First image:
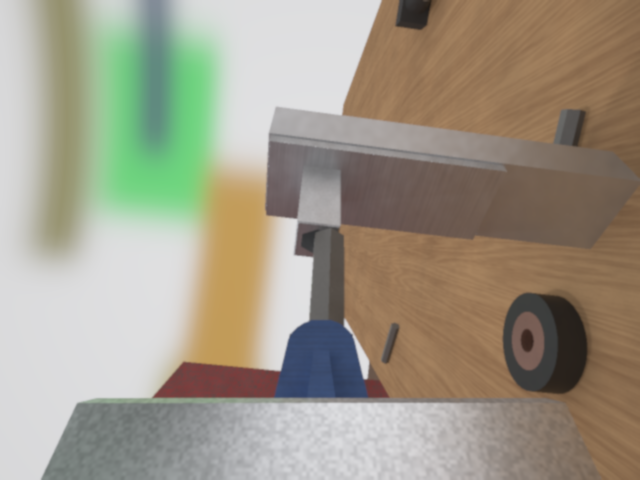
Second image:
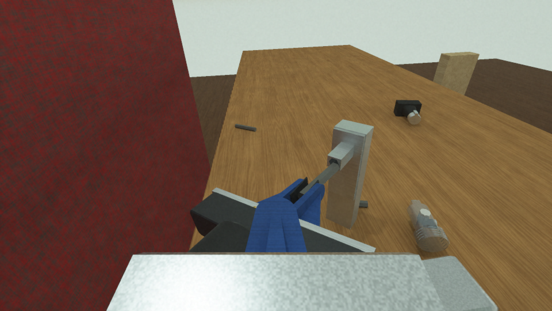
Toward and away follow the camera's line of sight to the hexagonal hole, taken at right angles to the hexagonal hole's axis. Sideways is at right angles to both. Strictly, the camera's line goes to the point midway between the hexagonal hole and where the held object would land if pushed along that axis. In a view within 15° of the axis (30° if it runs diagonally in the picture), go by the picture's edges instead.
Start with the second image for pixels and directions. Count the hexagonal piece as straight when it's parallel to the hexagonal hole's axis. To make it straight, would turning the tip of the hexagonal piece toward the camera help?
No
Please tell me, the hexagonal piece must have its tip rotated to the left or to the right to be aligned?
To the left.
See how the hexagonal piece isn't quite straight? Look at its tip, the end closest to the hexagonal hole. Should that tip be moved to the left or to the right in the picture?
Left
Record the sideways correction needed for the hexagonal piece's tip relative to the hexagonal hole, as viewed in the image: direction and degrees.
Left, 3°
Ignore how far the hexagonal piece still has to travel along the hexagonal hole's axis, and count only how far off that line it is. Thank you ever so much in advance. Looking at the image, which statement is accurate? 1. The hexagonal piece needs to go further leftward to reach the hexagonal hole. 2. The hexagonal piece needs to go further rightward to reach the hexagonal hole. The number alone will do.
1
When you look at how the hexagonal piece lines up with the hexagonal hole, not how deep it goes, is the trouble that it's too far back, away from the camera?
Yes
